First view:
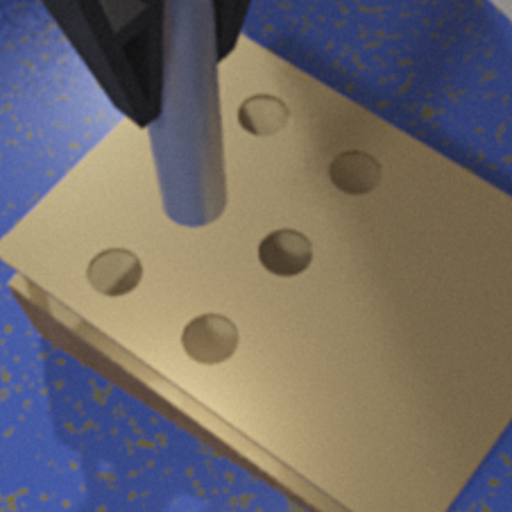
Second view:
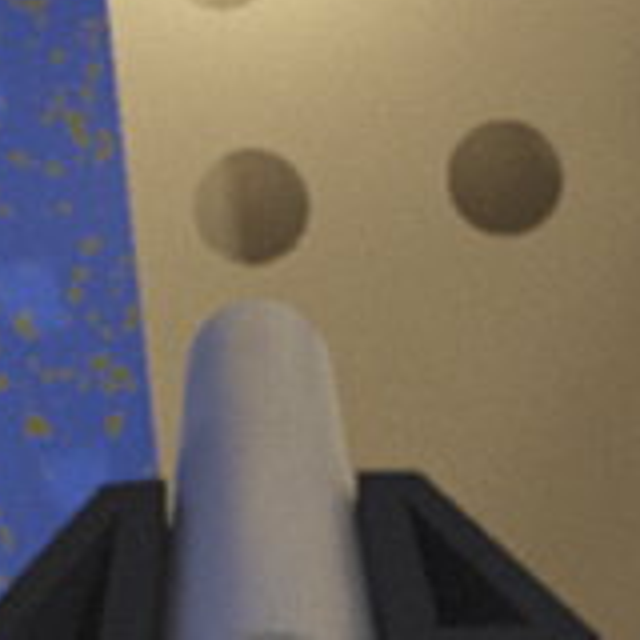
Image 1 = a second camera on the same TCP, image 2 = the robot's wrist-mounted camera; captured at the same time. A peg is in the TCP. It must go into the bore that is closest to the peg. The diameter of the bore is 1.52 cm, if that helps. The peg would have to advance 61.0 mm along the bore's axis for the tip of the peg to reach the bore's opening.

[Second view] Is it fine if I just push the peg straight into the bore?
Yes. It's lined up and straight, so slide it straight in.
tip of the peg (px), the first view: (194, 198)
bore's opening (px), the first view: (210, 338)
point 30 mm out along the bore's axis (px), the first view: (203, 279)
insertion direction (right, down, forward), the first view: [0.00, 0.34, 0.94]
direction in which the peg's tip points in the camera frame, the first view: [0.01, 0.35, 0.94]
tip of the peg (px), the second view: (258, 375)
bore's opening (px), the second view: (251, 207)
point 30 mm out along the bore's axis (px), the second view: (254, 274)
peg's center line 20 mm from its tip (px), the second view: (261, 461)
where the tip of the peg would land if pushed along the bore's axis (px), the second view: (251, 209)
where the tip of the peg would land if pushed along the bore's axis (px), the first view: (210, 339)

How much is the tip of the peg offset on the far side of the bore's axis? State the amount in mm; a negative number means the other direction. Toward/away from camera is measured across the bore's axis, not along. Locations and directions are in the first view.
0
